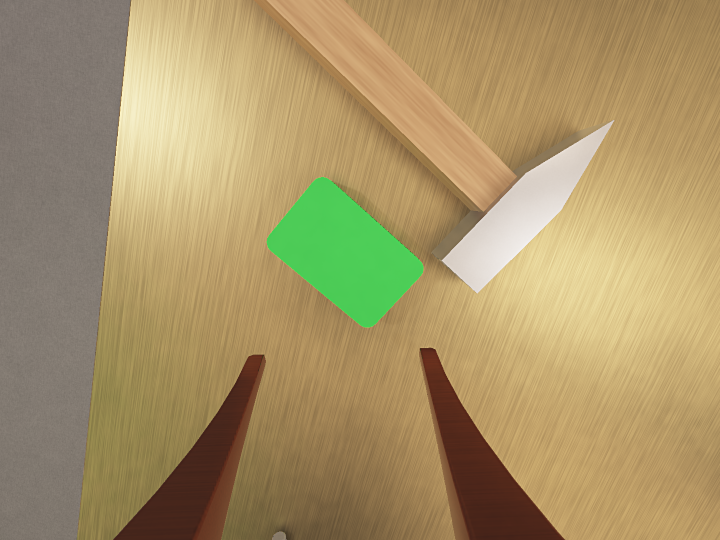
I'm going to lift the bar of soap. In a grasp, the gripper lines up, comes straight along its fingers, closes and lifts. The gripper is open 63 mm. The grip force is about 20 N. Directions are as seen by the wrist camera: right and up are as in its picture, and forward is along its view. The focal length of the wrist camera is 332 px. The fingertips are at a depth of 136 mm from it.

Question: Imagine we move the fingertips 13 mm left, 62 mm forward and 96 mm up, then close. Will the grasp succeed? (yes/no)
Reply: no

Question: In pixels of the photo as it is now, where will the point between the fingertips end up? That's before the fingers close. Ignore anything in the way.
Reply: (326, 167)
